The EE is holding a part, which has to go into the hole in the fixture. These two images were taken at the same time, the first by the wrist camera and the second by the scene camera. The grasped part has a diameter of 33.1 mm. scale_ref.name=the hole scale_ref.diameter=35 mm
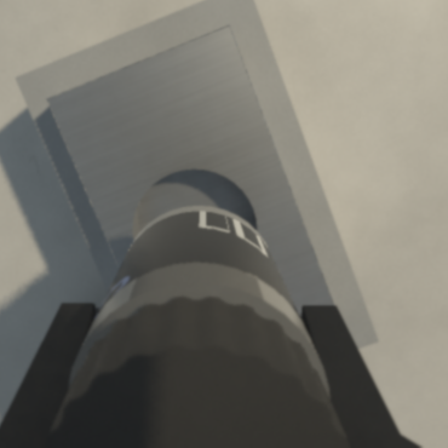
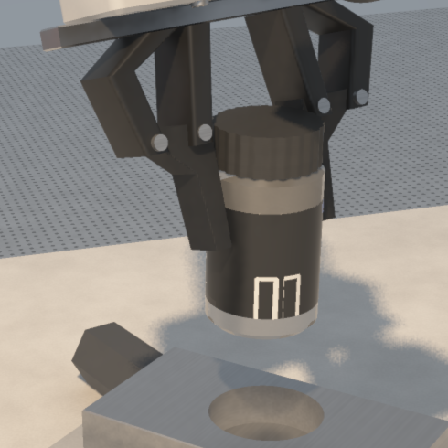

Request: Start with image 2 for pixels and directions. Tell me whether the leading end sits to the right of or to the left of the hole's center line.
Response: Left

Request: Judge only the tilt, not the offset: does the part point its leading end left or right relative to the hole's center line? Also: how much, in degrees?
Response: Left, 2 degrees

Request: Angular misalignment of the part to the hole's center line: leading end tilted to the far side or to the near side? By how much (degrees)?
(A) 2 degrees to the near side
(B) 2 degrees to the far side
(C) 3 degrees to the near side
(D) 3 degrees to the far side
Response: B

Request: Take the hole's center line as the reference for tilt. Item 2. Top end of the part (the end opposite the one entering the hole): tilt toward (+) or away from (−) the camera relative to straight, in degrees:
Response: 2°

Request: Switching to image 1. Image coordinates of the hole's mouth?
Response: (194, 230)

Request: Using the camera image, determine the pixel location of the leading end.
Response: (198, 278)

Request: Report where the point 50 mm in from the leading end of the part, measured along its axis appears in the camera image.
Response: (197, 424)

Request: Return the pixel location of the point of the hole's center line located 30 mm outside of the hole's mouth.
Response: (193, 270)

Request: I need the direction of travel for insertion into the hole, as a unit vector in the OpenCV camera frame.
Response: [0.02, -0.14, 0.99]

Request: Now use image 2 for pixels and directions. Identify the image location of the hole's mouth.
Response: (265, 412)

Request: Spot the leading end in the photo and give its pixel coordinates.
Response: (260, 317)

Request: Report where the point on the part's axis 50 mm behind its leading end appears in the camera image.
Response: (266, 158)

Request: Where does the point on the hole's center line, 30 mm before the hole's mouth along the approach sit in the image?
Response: (266, 322)

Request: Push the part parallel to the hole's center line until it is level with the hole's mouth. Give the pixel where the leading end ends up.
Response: (260, 411)

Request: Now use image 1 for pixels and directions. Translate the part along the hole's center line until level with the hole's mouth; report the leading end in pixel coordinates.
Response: (198, 234)

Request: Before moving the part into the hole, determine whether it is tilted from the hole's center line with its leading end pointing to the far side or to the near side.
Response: Far side

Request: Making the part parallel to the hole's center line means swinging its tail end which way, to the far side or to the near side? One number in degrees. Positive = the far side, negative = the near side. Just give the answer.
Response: 2
